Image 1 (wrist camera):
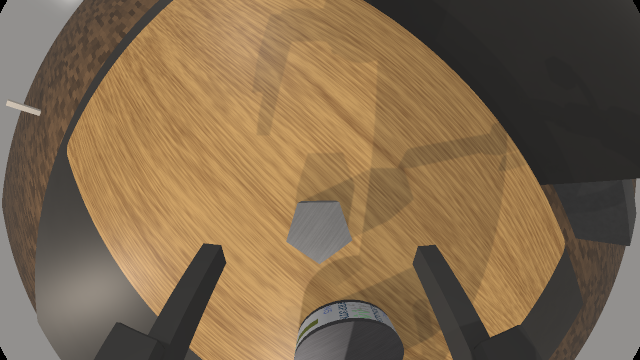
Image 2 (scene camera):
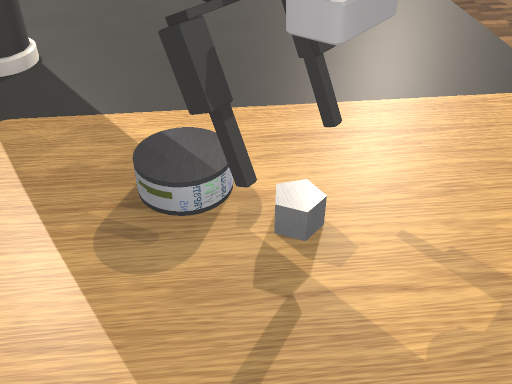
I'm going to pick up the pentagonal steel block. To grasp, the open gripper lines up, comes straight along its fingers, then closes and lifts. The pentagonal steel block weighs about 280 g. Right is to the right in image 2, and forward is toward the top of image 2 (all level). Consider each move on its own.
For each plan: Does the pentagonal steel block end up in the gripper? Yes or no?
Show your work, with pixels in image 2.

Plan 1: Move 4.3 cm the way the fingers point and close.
Open fingertips: (271, 234) and (344, 175)
Their height above the table: 2.8 cm
Way in: clear.
The fingers overlap it by 0.5 cm from their tips.
Width at the pads: 3.4 cm
Once gripped, the pads press on it about 20° from head-on.
Weight: about 280 g
Center of mass: (297, 209)
The pads can hold that.
Answer: Yes

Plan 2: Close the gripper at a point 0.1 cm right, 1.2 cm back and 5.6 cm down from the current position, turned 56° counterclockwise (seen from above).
Open fingertips: (275, 184) and (312, 260)
Their height above the table: 1.1 cm
Way in: clear.
The fingers overlap it by 2.3 cm from their tips.
Width at the pads: 3.7 cm
Once gripped, the pads press on it about 20° from head-on.
Weight: about 280 g
Center of mass: (297, 209)
The pads can hold that.
Answer: Yes

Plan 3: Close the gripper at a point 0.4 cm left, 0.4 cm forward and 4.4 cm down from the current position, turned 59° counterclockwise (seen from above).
Open fingertips: (267, 163) and (308, 233)
Their height above the table: 2.3 cm
Way in: clear.
The fingers overlap it by 1.1 cm from their tips.
Width at the pads: 3.6 cm
Once gripped, the pads press on it about 20° from head-on.
Weight: about 280 g
Center of mass: (297, 209)
The pads can hold that.
Answer: Yes

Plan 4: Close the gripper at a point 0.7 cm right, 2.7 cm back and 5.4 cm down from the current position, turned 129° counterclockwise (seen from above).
Open fingertips: (241, 228) and (364, 231)
Their height above the table: 1.3 cm
Way in: clear.
The fingers overlap it by 0.7 cm from their tips.
They only catch its edge, so the first finger pushes it aside.
Answer: No

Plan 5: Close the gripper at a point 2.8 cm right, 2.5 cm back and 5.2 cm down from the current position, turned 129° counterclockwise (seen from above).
Open fingertips: (268, 224) and (390, 227)
Their height above the table: 1.5 cm
Way in: clear.
The fingers overlap it by 1.4 cm from their tips.
They only catch its edge, so the first finger pushes it aside.
Answer: No

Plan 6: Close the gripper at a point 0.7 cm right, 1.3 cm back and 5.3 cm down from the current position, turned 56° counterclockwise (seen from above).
Open fingertips: (283, 182) and (322, 259)
Their height above the table: 1.4 cm
Way in: clear.
The fingers overlap it by 2.1 cm from their tips.
Width at the pads: 3.9 cm
Once gripped, the pads press on it head-on.
Weight: about 280 g
Center of mass: (297, 209)
The pads can hold that.
Answer: Yes

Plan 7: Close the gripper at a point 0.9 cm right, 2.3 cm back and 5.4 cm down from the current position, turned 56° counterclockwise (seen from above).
Open fingertips: (285, 191) and (325, 270)
Their height above the table: 1.2 cm
Way in: clear.
The fingers overlap it by 2.2 cm from their tips.
Width at the pads: 3.9 cm
Once gripped, the pads press on it head-on.
Weight: about 280 g
Center of mass: (297, 209)
The pads can hold that.
Answer: Yes

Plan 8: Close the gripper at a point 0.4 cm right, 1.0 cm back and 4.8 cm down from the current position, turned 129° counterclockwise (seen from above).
Open fingertips: (236, 208) and (356, 211)
Their height above the table: 1.9 cm
Way in: clear.
The fingers overlap it by 1.5 cm from their tips.
Width at the pads: 3.7 cm
Once gripped, the pads press on it about 20° from head-on.
Weight: about 280 g
Center of mass: (297, 209)
The pads can hold that.
Answer: Yes
